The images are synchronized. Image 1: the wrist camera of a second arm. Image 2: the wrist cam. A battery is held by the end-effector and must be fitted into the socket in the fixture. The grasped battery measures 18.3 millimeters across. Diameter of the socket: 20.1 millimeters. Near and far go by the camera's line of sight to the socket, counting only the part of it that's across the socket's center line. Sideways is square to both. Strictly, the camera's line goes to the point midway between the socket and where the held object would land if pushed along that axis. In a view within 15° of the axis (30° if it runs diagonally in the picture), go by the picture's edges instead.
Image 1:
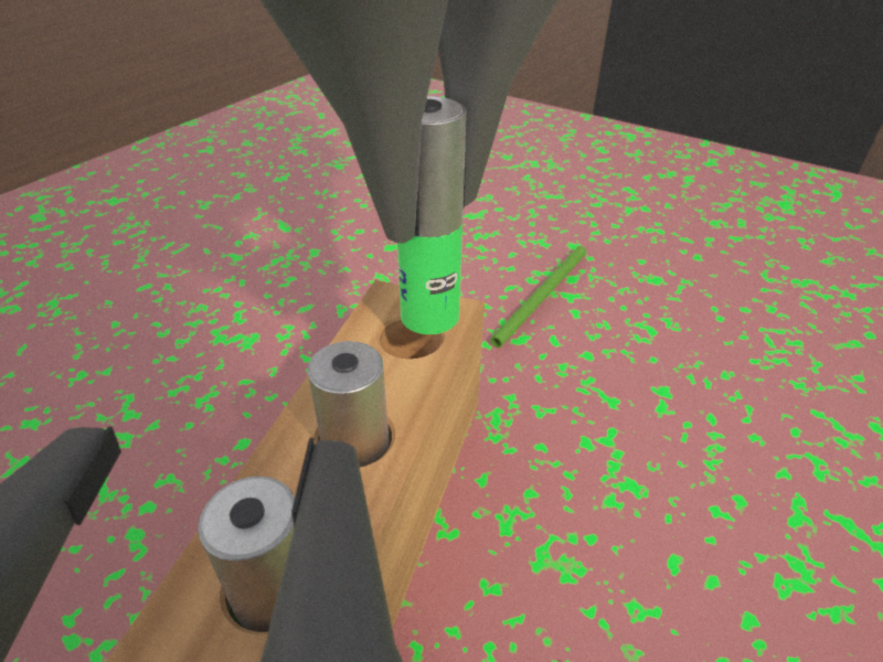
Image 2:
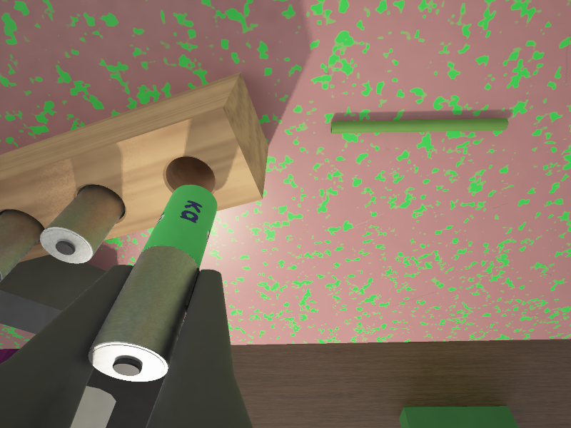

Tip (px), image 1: (430, 316)
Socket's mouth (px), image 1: (410, 335)
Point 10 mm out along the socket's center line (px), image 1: (409, 311)
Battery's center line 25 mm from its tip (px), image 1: (429, 248)
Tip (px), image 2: (194, 203)
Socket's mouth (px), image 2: (190, 179)
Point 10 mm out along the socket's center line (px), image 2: (183, 193)
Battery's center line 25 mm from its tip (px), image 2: (176, 246)
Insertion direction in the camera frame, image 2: [0.01, -0.61, 0.80]
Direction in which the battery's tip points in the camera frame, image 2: [0.01, -0.61, 0.80]
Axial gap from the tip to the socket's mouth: 9 mm
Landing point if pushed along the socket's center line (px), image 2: (199, 191)
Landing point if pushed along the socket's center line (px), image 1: (430, 337)
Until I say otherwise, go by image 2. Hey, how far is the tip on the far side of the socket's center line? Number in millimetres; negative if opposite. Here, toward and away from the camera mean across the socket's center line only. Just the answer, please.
+4
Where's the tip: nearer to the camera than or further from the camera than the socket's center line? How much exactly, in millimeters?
4 mm further
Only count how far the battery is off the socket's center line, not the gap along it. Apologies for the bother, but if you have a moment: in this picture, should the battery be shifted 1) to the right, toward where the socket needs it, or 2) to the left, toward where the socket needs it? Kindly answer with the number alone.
2
